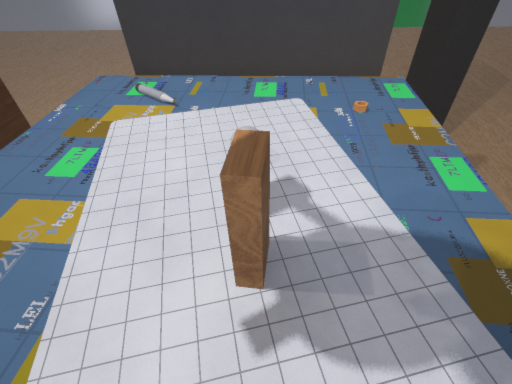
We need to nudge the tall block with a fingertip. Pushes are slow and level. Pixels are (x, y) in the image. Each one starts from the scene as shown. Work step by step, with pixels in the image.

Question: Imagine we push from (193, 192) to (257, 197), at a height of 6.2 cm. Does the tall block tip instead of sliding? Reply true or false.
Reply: Center of mass: (251, 217)
The push is 6.2 cm up, and the edge of the base is 1.0 cm past the center of mass.
Tipping takes table friction over about 0.2, and most tables have more.
Answer: true

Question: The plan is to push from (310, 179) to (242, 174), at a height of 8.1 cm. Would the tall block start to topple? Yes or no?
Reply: Center of mass: (251, 217)
The push is 8.1 cm up, and the edge of the base is 0.9 cm past the center of mass.
Tipping takes table friction over about 0.1, and most tables have more.
Answer: Yes
